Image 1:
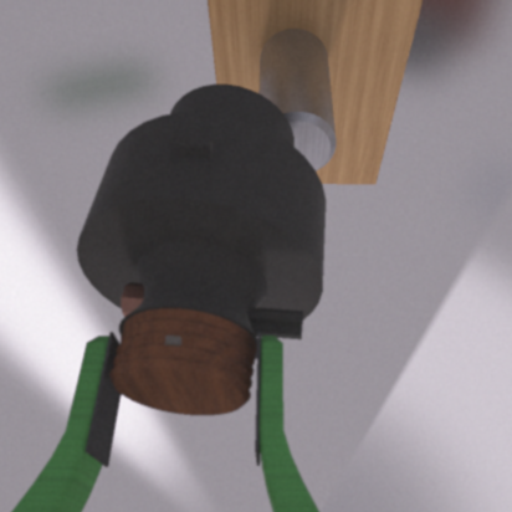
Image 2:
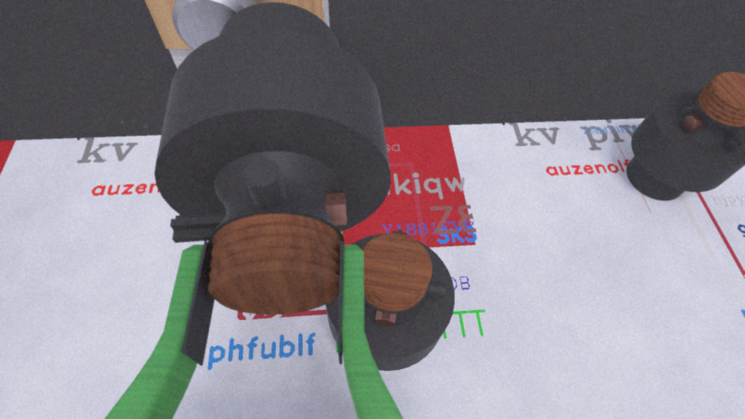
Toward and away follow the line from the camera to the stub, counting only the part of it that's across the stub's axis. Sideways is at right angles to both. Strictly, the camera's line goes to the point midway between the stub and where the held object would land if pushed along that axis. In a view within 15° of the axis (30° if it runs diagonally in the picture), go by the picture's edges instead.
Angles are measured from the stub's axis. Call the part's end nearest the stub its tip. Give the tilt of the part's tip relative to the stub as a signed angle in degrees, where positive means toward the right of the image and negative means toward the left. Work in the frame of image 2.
-4°
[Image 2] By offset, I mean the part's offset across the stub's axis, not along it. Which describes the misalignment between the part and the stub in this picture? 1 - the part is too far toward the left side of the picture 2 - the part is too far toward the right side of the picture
2
